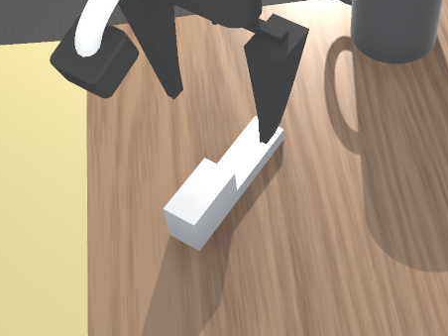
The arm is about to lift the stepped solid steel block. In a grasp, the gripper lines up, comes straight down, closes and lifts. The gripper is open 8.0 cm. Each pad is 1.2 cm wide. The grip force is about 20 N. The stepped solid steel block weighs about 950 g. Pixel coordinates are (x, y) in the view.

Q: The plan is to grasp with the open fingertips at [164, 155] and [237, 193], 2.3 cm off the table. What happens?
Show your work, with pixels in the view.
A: Way in: clear.
The fingers overlap it by 1.9 cm from their tips.
Width at the pads: 3.1 cm
Once gripped, the pads press on it head-on.
Weight: about 950 g
Center of mass: [217, 188], 0.2 cm horizontally from the middle of where it's gripped
The pads can hold that.
Answer: It's held firmly, and lifts cleanly.
